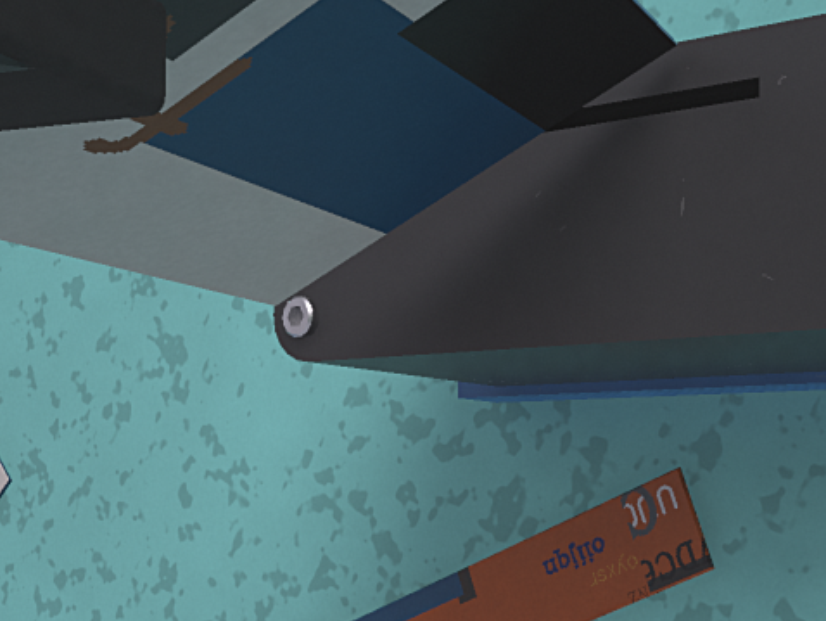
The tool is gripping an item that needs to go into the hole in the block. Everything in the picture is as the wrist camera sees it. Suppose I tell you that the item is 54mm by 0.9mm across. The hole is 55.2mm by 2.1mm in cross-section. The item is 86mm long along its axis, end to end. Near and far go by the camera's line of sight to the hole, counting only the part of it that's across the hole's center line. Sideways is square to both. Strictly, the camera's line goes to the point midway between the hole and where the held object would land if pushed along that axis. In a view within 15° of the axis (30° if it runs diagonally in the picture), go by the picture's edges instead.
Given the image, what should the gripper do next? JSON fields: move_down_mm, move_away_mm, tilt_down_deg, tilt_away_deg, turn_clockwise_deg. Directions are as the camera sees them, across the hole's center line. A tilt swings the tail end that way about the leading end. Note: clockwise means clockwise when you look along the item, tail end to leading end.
{"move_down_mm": -8.3, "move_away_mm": -1.6, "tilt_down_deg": 5, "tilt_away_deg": 11, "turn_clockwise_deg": 28}
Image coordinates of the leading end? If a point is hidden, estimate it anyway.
(465, 179)
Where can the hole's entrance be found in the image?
(537, 124)
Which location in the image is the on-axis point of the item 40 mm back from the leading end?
(235, 63)
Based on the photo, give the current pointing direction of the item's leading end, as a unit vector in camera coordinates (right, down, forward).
[0.32, 0.02, 0.95]
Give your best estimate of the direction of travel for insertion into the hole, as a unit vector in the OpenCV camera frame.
[0.51, 0.02, 0.86]
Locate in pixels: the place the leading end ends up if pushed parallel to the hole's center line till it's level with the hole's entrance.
(503, 191)
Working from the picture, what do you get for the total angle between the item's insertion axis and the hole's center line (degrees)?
12.1°
